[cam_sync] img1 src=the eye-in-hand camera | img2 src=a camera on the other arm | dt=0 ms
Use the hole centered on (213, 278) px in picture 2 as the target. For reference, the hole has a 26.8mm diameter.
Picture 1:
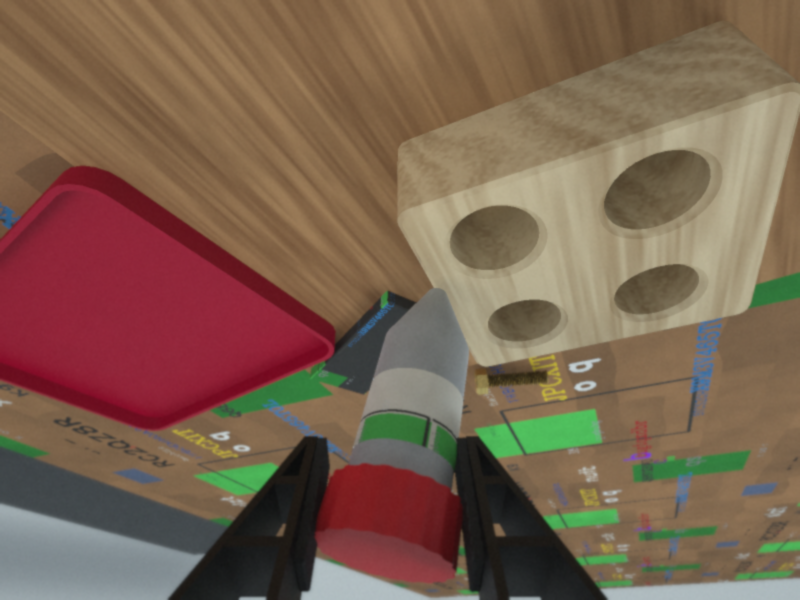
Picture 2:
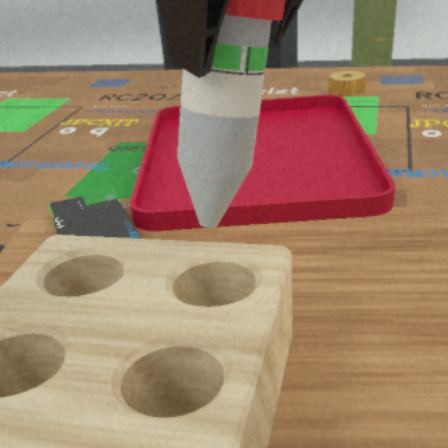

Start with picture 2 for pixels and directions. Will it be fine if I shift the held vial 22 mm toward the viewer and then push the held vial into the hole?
Not yet. Swing the held vial's back end 11 deg to the left and 6 deg toward the viewer, pivoting on its tip. Then make that move, and slide it straight in.
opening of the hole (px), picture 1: (494, 244)
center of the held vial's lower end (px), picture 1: (437, 294)
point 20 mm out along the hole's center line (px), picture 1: (504, 296)
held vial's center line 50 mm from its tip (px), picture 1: (407, 440)
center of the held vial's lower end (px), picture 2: (208, 224)
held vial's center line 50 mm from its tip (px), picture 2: (224, 64)
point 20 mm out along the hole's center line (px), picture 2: (207, 221)
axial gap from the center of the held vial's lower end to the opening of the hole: 8 mm
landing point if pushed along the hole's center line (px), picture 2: (210, 244)
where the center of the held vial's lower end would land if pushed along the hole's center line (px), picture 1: (436, 276)
